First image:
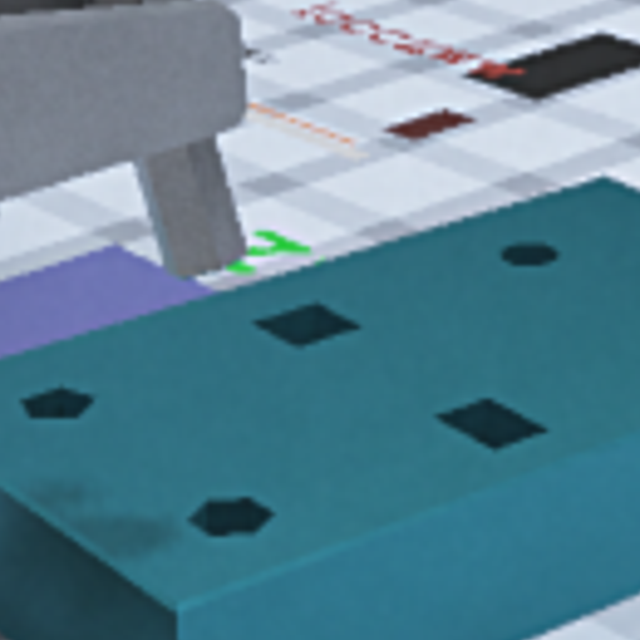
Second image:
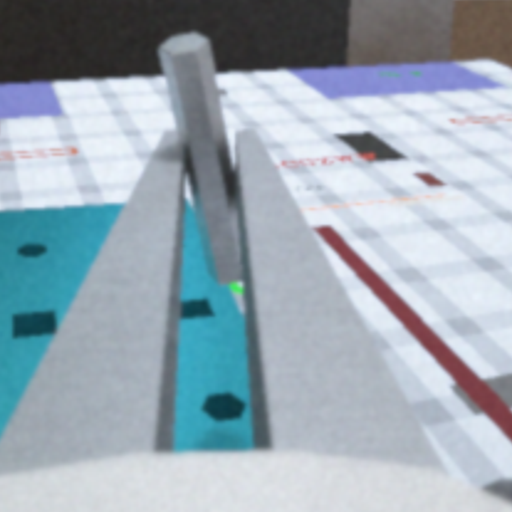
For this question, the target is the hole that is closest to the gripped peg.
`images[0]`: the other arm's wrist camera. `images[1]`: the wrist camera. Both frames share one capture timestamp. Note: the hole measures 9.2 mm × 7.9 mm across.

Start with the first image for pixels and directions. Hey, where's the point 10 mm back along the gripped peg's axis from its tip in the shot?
(179, 168)
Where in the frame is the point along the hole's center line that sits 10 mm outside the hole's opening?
(225, 429)
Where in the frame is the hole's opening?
(230, 516)
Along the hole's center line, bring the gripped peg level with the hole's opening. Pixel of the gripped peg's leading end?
(222, 519)
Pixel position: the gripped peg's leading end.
(208, 265)
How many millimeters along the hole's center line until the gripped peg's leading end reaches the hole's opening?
28.1 mm
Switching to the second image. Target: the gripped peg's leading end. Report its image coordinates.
(230, 271)
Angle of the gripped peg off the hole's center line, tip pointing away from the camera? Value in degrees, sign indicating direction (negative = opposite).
10
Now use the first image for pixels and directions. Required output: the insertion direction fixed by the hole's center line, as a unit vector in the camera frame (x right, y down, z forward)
[0.02, 0.90, 0.43]
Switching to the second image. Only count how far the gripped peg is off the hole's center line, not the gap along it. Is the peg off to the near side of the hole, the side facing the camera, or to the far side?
near
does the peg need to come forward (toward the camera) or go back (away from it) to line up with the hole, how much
back, 0.9 mm
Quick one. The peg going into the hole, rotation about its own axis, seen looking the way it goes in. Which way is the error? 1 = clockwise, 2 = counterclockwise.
1
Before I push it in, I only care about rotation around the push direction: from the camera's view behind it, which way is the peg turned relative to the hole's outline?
Clockwise
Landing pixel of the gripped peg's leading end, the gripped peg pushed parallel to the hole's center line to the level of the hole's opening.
(225, 409)
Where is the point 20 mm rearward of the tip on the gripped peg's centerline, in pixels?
(211, 178)
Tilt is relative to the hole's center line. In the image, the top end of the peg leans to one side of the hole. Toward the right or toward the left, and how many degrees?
Toward the left, 12°
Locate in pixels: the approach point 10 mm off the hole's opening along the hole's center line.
(225, 358)
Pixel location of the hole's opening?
(223, 406)
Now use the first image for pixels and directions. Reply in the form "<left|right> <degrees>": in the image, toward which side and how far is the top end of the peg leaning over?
left 13
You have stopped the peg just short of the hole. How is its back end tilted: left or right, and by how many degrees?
Left, 13°
